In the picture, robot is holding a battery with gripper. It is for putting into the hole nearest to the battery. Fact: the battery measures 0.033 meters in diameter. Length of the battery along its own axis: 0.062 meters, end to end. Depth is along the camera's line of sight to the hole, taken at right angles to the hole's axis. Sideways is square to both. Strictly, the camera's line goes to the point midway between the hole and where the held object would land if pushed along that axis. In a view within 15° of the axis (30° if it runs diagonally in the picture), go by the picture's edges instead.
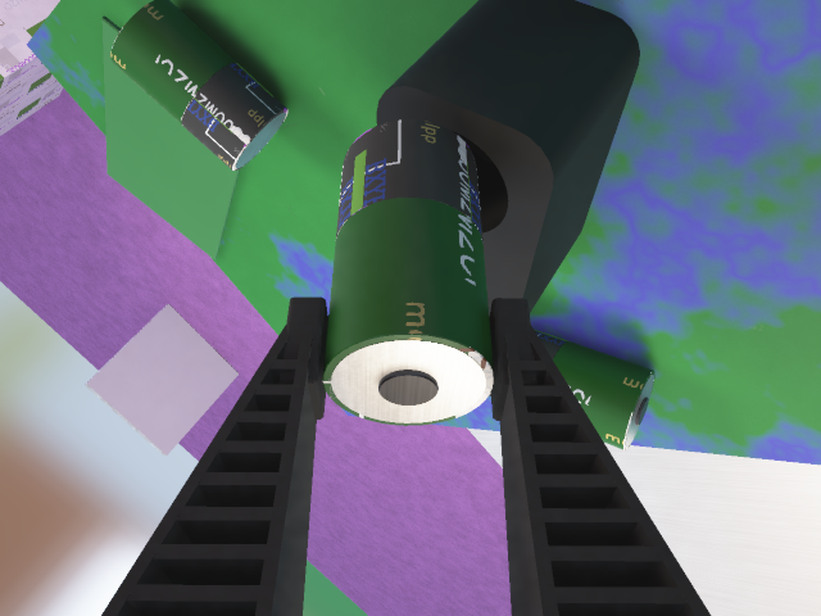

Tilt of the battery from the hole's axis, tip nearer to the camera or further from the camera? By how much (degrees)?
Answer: 17 deg further
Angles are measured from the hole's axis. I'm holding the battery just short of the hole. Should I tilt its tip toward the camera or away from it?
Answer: Toward the camera.
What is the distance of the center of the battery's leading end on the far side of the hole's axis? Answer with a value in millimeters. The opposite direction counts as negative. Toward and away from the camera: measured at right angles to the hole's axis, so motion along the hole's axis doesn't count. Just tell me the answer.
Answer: -3
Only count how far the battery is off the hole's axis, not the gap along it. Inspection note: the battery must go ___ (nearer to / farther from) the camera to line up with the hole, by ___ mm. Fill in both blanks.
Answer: Farther from, 3 mm
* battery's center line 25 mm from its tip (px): (409, 248)
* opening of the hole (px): (449, 183)
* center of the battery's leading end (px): (409, 173)
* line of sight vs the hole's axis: 50 deg
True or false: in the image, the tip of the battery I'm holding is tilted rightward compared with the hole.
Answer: False
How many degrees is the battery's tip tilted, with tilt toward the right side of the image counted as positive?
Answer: -27°
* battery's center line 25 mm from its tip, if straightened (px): (352, 238)
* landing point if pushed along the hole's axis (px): (427, 154)
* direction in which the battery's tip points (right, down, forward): [0.00, -0.78, 0.62]
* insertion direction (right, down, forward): [0.52, -0.68, 0.51]
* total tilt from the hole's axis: 31 deg
